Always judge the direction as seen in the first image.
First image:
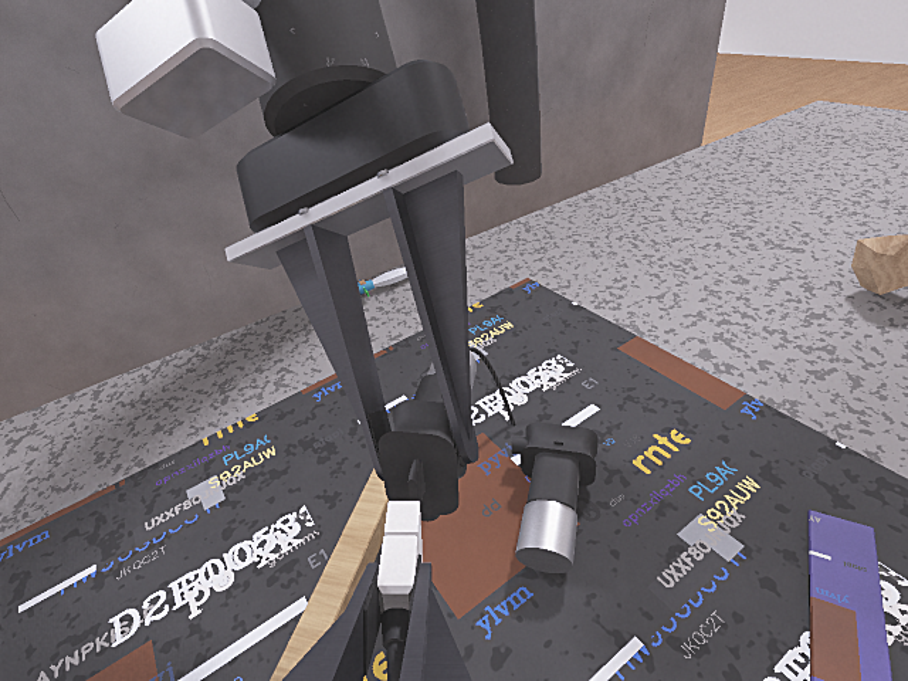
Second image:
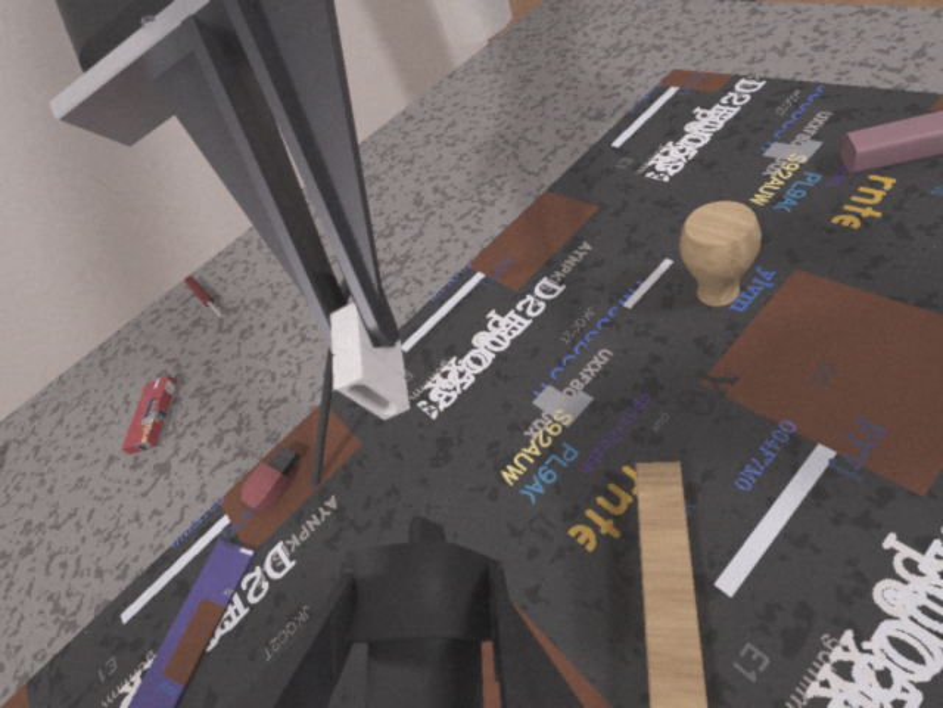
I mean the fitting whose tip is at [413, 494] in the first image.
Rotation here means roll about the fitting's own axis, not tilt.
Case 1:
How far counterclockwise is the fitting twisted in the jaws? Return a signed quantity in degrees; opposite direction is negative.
-23
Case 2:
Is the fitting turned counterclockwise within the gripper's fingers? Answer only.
No
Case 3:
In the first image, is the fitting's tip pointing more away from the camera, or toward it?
Toward
